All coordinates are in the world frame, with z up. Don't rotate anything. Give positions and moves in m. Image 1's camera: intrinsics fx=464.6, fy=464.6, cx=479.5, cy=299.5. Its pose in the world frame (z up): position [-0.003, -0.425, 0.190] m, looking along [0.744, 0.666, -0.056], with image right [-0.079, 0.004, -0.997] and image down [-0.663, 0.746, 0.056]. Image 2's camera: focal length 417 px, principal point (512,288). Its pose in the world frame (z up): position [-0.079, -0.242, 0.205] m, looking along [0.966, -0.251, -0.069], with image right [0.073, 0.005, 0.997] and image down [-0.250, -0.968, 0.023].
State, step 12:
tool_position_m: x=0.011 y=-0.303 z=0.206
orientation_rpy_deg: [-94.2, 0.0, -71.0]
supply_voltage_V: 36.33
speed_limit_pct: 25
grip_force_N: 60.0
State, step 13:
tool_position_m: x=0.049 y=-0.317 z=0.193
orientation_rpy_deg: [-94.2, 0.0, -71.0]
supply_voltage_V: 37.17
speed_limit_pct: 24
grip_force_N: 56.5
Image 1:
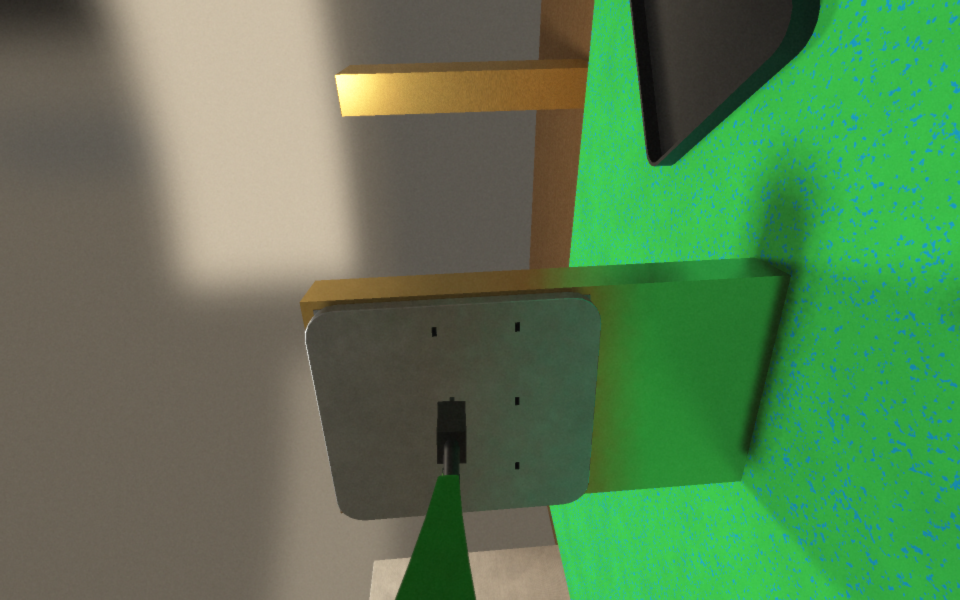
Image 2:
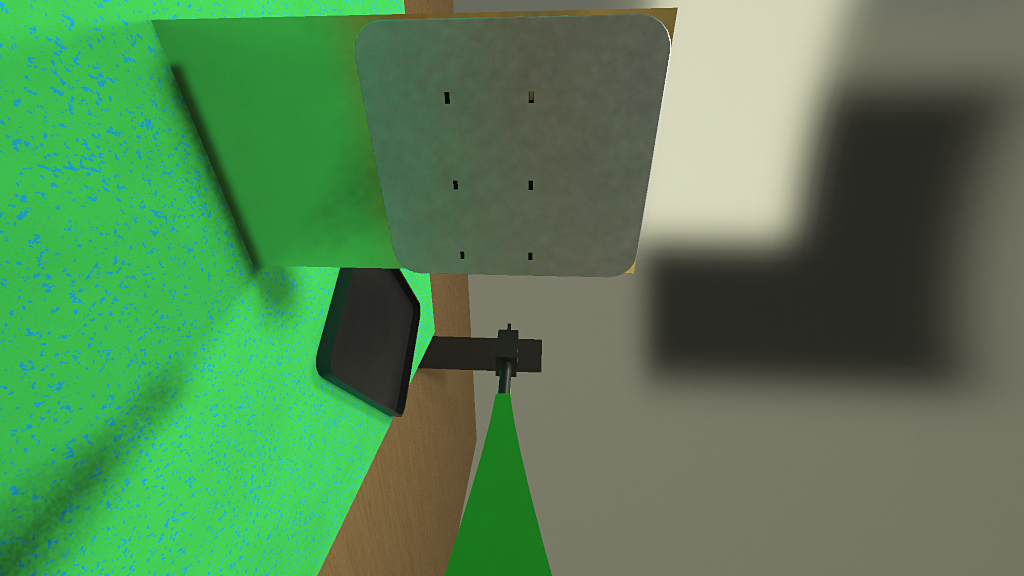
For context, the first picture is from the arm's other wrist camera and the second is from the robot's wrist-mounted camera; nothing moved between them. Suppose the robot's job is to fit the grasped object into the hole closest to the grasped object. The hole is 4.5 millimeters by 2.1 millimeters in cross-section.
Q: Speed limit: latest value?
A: 24%
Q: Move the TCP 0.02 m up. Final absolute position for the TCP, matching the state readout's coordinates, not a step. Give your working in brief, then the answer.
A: Now at x=0.049 y=-0.317 z=0.193
Move by x=0.000 y=0.000 z=0.020
x: 0.049 + 0.000 = 0.049
y: -0.317 + 0.000 = -0.317
z: 0.193 + 0.020 = 0.213
Answer: x=0.049 y=-0.317 z=0.213
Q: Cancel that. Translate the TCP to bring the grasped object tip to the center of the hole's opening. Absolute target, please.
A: x=0.101 y=-0.296 z=0.200
